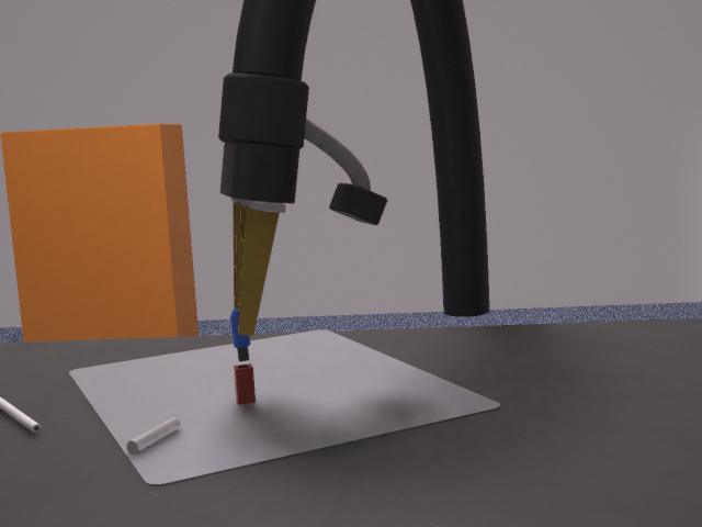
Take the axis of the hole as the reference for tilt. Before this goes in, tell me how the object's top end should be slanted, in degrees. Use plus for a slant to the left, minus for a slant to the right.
-2°
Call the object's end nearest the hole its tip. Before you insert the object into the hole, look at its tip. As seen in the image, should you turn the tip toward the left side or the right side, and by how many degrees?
The left side, 2 degrees
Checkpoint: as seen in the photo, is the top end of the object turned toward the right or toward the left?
left
